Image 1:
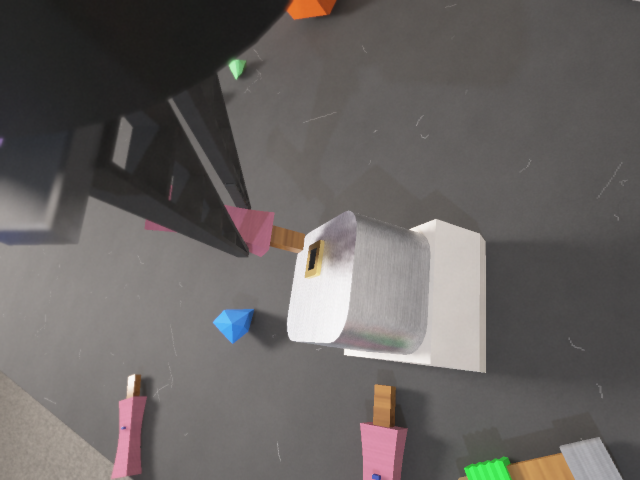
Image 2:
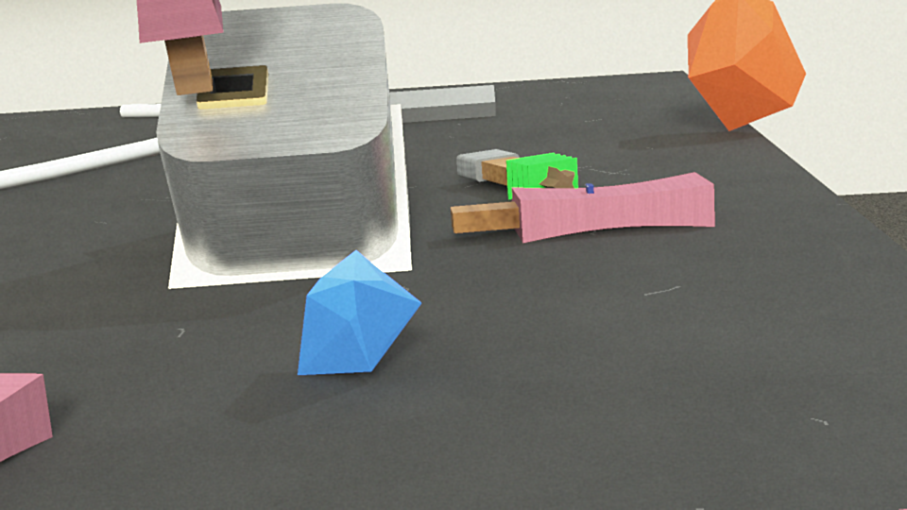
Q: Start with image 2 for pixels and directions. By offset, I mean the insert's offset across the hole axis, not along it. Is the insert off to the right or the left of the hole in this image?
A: The left
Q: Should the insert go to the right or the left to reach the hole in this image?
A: The right
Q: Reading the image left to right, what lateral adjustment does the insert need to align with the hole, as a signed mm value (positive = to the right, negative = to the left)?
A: +9 mm
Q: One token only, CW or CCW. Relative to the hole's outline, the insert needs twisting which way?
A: CW
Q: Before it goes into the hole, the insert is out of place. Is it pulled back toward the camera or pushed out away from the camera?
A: Pulled back
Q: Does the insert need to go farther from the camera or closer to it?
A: Farther from the camera, by 4 mm.
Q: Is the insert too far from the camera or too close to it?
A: Too close to the camera, by 4 mm.
